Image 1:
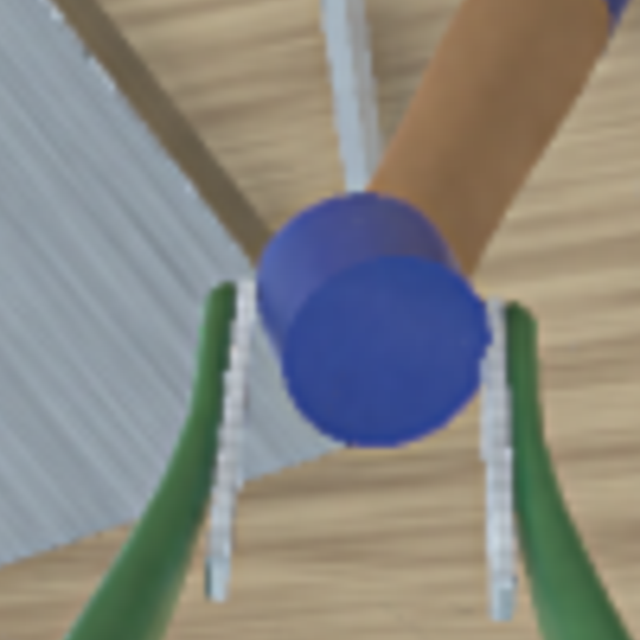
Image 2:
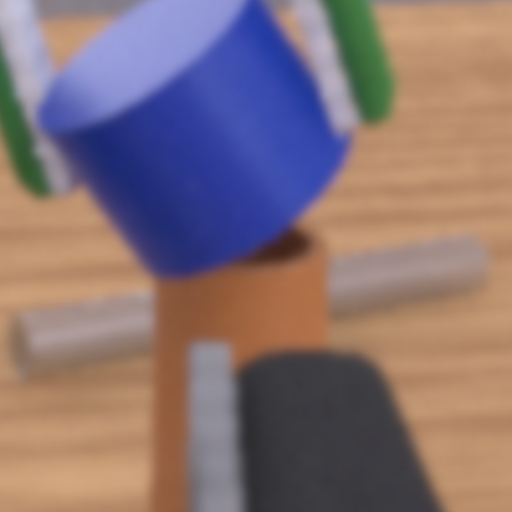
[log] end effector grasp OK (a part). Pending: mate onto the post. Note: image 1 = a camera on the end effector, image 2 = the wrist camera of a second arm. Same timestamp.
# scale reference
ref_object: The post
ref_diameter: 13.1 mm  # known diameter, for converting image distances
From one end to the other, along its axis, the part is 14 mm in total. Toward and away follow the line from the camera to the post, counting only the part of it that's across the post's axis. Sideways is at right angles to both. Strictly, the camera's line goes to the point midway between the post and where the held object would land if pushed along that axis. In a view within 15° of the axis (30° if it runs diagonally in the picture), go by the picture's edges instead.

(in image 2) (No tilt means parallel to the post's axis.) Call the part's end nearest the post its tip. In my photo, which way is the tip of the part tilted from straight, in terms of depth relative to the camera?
Away from the camera
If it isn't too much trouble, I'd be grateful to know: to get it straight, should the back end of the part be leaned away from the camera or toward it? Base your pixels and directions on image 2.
Away
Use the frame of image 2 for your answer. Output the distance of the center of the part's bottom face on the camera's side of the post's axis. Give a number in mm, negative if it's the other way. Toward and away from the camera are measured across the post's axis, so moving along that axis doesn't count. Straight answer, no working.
+4.8
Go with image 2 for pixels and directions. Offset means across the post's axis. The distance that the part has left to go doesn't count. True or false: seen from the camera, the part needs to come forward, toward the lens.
False
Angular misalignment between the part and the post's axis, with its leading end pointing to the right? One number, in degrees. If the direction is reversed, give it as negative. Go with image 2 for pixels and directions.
+34
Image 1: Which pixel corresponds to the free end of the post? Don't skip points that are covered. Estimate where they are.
[383, 294]
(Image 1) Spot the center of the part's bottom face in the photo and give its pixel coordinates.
[353, 284]
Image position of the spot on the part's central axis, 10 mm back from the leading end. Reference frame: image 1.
[378, 334]
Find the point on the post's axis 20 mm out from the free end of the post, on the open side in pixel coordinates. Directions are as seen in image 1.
[306, 432]
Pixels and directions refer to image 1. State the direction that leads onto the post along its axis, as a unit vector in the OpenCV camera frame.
[0.37, -0.51, 0.77]
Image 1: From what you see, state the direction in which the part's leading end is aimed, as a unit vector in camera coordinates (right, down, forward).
[-0.17, -0.34, 0.92]
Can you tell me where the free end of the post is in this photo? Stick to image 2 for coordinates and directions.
[241, 240]
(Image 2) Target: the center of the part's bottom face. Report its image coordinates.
[246, 196]
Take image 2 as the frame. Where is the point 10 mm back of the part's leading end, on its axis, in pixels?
[169, 88]
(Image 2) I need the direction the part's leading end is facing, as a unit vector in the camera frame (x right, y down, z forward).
[0.56, 0.79, 0.25]
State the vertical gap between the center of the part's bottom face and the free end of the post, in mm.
5.1 mm
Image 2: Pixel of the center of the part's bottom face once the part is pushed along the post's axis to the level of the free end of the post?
[245, 263]
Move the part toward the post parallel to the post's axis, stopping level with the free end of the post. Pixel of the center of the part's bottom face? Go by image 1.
[372, 251]
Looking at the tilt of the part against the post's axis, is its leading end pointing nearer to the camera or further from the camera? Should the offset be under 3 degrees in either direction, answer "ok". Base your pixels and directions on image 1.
Further
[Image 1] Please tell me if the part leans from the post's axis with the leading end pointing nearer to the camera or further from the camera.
Further
